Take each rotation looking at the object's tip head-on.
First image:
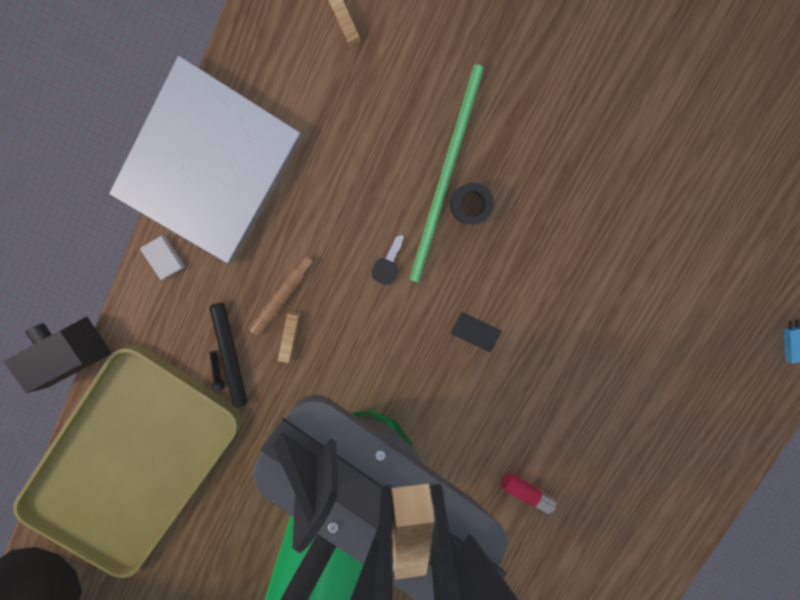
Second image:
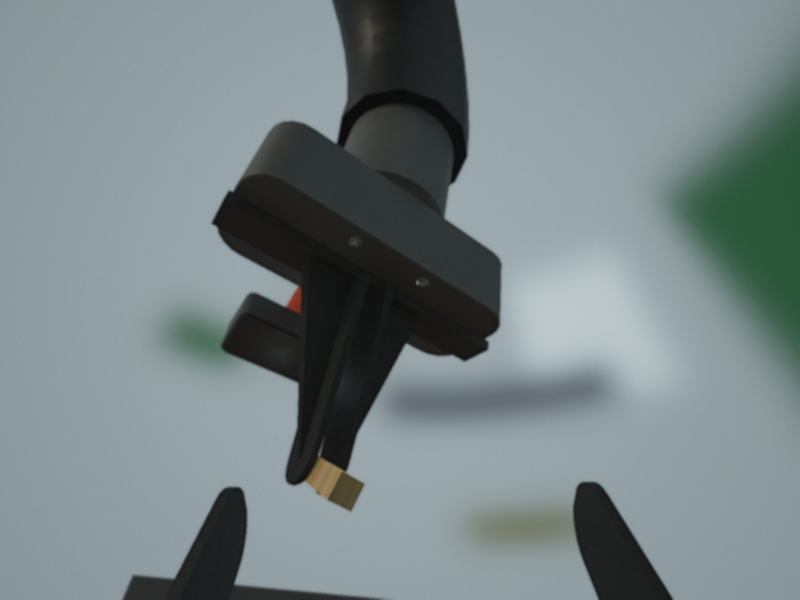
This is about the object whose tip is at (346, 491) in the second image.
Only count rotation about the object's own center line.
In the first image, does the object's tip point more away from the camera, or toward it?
Away
